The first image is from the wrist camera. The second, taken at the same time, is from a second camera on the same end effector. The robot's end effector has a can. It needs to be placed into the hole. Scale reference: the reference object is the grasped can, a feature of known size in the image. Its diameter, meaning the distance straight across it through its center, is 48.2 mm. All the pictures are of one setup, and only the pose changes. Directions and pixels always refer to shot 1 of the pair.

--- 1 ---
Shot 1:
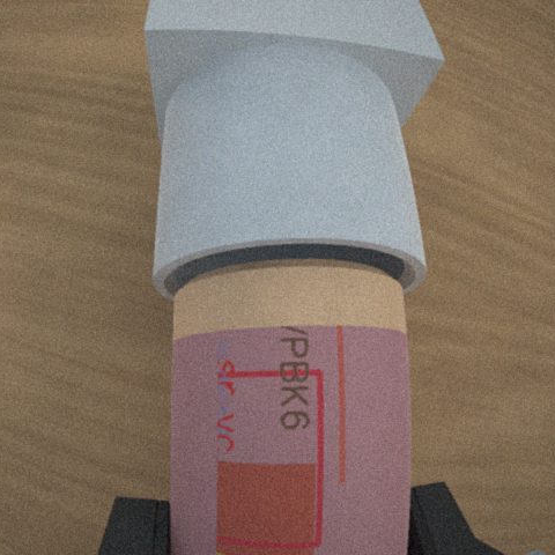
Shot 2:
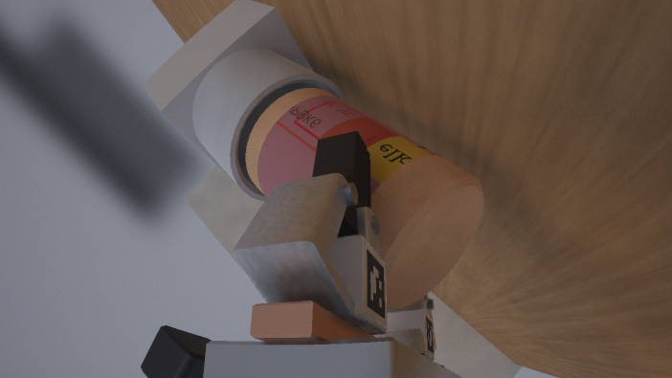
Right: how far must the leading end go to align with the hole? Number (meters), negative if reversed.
+0.0004

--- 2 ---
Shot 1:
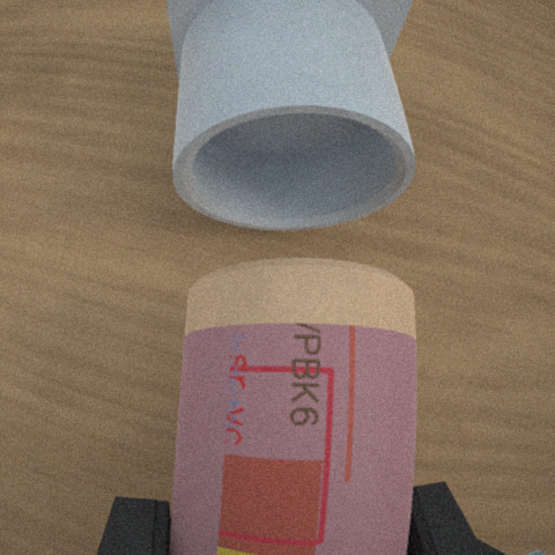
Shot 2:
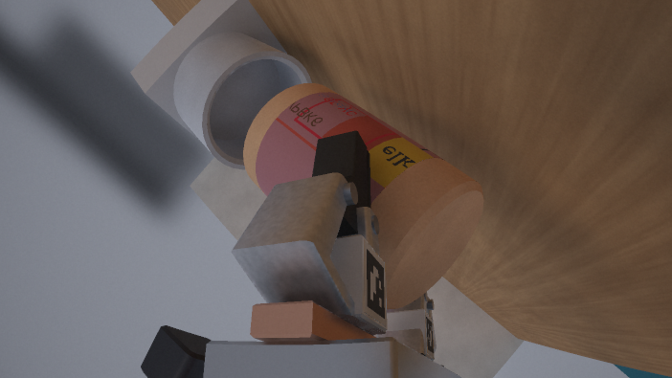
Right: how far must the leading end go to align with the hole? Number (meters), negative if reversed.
+0.0001

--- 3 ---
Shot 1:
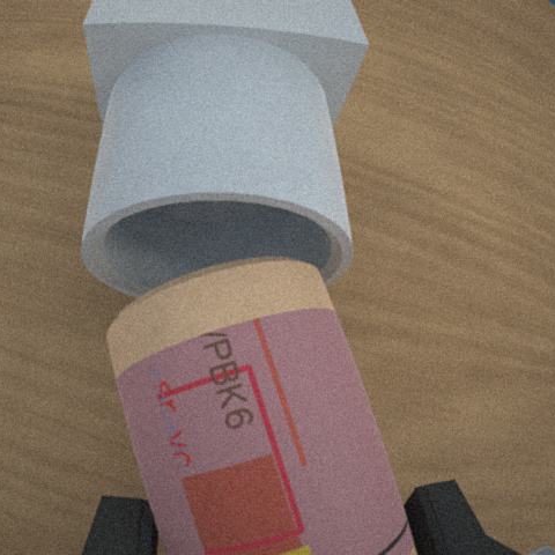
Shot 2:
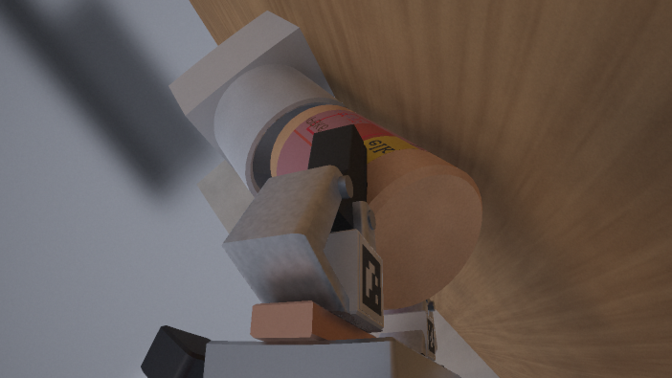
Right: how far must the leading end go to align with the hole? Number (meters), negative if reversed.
+0.0007

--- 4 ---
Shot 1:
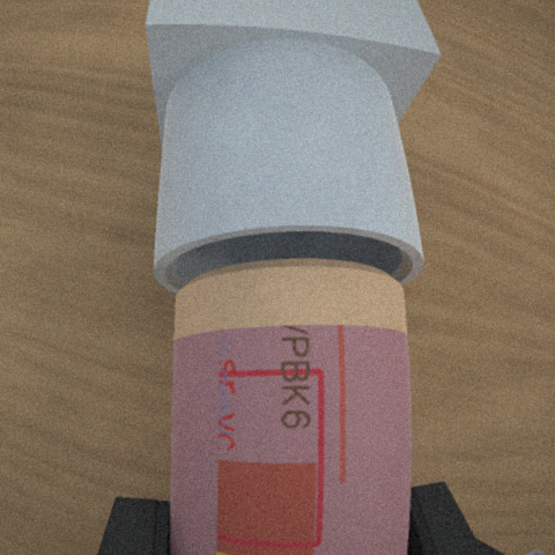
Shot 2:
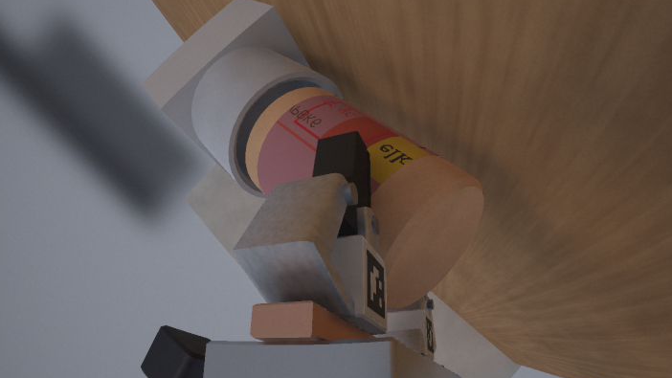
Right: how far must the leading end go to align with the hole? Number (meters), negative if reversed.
0.0000
